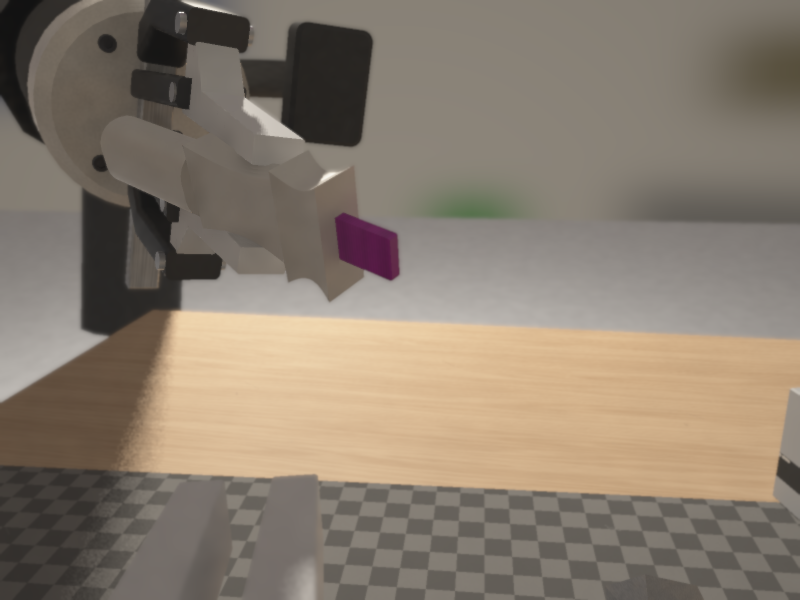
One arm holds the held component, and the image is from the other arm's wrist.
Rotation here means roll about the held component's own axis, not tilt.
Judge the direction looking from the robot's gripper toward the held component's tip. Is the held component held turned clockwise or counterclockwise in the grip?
Clockwise

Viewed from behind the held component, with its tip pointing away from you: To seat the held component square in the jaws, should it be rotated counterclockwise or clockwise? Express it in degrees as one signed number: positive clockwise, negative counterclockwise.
-22

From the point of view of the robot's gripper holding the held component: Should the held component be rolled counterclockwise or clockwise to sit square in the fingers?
Counterclockwise
